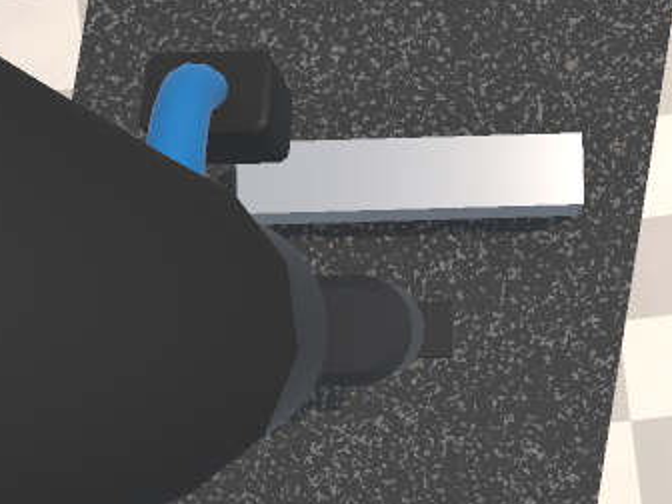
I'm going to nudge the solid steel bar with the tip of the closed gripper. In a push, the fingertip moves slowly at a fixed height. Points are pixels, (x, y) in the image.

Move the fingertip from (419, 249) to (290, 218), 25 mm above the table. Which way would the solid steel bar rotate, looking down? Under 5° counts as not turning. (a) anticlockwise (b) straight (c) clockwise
b
